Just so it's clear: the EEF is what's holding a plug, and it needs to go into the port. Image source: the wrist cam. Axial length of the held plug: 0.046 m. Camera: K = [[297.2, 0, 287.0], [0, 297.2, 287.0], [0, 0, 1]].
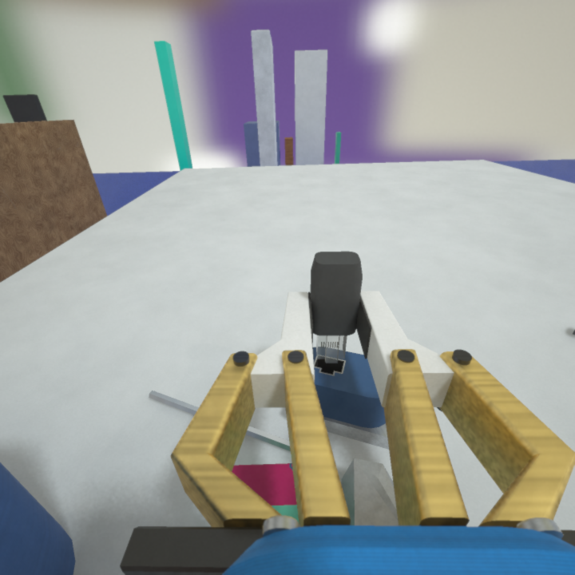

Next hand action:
Turn the plug 18 deg clockwise, as seen from its rear end. Then guide it straight in.

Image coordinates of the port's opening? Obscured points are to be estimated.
(329, 363)

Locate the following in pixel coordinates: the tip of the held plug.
(330, 353)

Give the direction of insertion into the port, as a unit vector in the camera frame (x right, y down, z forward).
[0.03, 0.85, 0.52]

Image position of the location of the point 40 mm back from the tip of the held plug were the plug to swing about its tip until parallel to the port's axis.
(335, 272)

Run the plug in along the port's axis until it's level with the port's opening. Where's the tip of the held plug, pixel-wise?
(329, 363)

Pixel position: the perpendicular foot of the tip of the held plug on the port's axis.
(330, 353)
